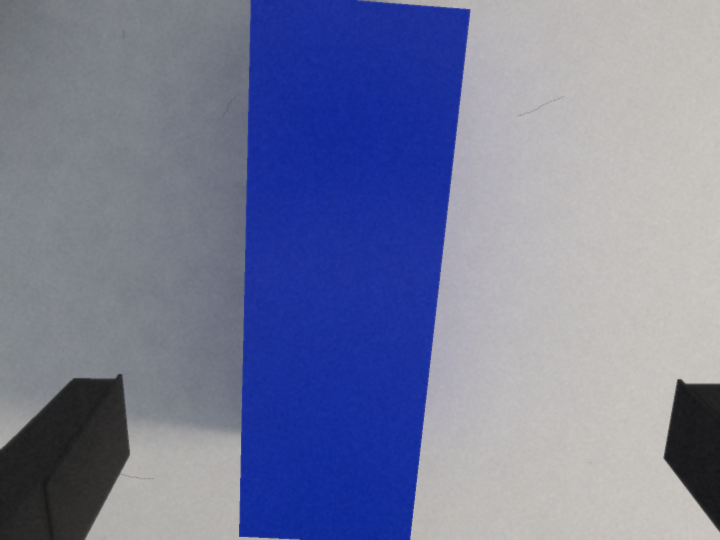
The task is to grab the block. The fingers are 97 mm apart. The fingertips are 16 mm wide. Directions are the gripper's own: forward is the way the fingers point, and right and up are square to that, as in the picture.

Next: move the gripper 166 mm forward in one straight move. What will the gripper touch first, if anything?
The table

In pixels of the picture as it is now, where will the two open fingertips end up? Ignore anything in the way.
(251, 206) and (490, 209)

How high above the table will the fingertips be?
-23 mm

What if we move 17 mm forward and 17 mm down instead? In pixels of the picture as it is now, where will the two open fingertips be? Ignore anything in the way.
(158, 446) and (621, 449)

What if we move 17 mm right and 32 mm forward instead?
(248, 342) and (683, 347)

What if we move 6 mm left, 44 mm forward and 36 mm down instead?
(168, 451) and (548, 453)

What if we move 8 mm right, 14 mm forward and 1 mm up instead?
(191, 373) and (680, 377)

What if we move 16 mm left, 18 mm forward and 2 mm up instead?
(75, 360) and (556, 365)

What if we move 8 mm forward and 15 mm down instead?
(145, 465) and (640, 468)

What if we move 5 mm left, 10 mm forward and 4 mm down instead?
(116, 408) and (617, 412)

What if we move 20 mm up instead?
(116, 312) and (687, 318)
